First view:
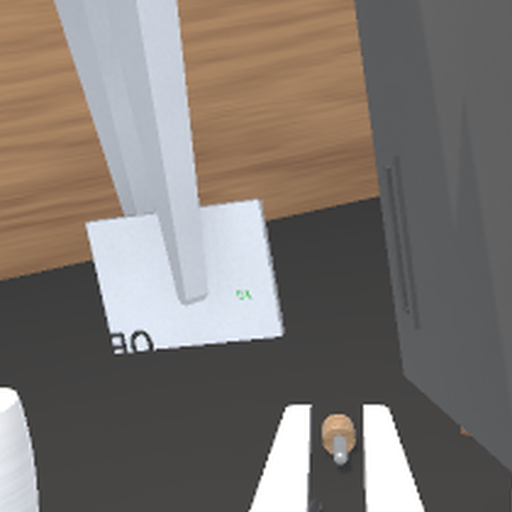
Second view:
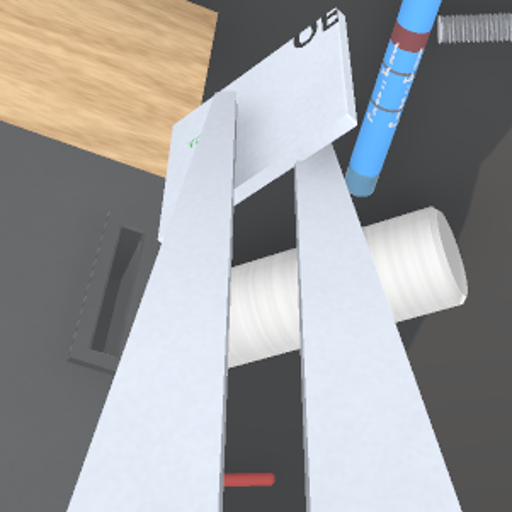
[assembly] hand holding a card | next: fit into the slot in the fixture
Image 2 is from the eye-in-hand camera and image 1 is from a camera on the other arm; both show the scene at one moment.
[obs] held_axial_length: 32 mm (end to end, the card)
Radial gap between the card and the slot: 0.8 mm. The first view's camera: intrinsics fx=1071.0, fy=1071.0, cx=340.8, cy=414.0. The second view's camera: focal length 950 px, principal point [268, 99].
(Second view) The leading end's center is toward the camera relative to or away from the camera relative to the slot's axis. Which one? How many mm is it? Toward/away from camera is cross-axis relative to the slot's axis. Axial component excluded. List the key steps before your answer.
The second view: leading end at [170, 183], slot at [119, 285]
The first view: leading end at [271, 268], slot at [396, 241]
Let g be the gap along the axis, d the offset away from the second view's camera, and s the offset to the right in the second view
s ≈ 0.2 mm
In the second view it looks 15.7 mm out along the axis: 0.68 g + 0.73 d = 15.7
In the first view it looks 22.0 mm out along the axis: 0.96 g + 0.1 d + 0.26 s = 22.0
Solving: g = 22.8 mm, d = 0.2 mm
Answer: away, 0.2 mm

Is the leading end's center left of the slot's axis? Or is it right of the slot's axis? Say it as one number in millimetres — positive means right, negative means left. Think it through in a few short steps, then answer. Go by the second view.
Leading end at [170, 183], slot at [119, 285]
Gap along the axis ≈ 22.9 mm
Pushed straight in, it lands at [121, 285]
Its miss has a component of 1.4 px right
Scale that way ≈ 6.46 px/mm
Offset = 1.4 / 6.46 = 0.2 mm
Answer: 0.2

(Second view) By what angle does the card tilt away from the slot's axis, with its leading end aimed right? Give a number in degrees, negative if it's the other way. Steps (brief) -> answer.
Leading end at [170, 183]
30 mm back along its center line: [334, 69]
If it were straight, that would be at [249, 17]
The difference has a component of 100.5 px right
At about 7.87 px/mm, that's 100.5 / 7.87 = 12.8 mm
Its back end leans asin(12.8 / 30) = 25° that way, so its leading end points left
Answer: -25

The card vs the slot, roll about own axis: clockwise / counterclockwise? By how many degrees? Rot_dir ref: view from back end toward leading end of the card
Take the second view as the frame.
counterclockwise, 3°
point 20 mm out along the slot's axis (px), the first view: [287, 263]
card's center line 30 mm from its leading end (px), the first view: [112, 287]
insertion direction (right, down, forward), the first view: [0.95, -0.23, 0.20]
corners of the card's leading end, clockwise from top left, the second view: [172, 126], [181, 134], [167, 249], [156, 240]
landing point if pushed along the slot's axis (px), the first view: [396, 242]

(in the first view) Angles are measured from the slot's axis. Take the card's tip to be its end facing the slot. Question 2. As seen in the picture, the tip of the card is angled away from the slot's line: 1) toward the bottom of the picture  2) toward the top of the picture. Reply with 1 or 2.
1

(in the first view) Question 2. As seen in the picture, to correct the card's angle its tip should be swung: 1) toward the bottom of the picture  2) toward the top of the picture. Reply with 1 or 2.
2
